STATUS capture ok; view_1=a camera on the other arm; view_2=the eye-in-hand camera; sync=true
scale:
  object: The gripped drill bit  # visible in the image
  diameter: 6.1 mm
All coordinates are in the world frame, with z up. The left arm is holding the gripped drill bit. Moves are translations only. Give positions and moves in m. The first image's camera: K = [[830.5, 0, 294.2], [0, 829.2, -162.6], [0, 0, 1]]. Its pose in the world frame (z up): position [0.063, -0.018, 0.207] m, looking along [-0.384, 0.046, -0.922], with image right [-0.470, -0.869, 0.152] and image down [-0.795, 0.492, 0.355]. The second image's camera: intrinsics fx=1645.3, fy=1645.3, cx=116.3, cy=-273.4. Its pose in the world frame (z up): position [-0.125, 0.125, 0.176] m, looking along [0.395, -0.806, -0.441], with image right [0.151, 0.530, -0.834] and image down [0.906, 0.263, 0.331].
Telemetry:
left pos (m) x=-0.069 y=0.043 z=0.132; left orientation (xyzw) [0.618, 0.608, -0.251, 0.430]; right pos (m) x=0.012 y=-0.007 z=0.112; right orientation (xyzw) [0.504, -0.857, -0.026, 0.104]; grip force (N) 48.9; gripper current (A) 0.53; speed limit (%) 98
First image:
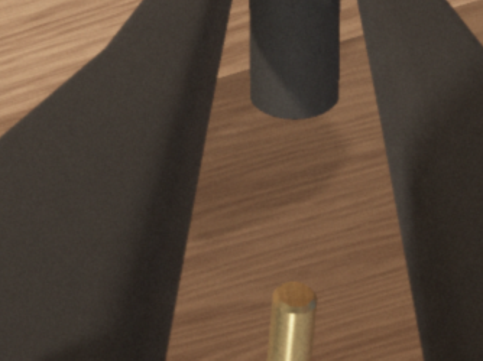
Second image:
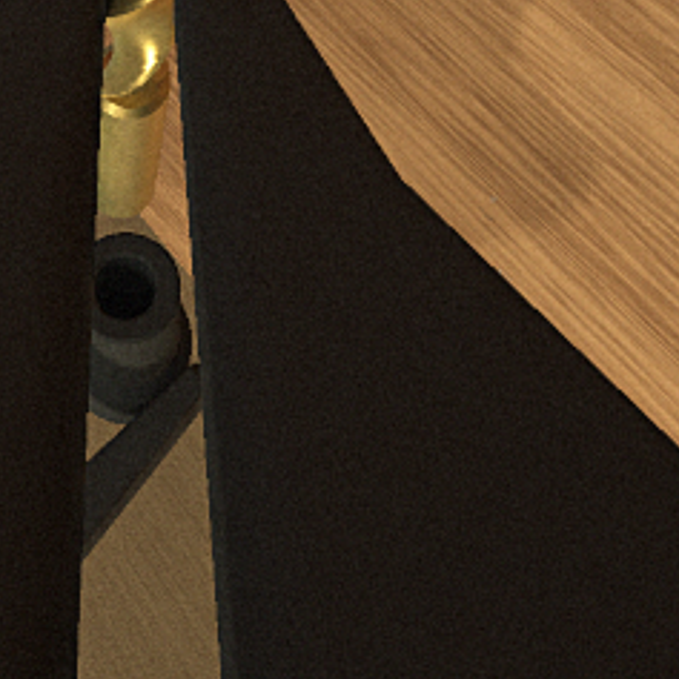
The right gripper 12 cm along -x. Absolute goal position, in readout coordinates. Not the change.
x=-0.108 y=-0.007 z=0.112
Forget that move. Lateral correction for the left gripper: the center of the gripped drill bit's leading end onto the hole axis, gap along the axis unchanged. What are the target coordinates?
x=-0.069 y=0.043 z=0.132
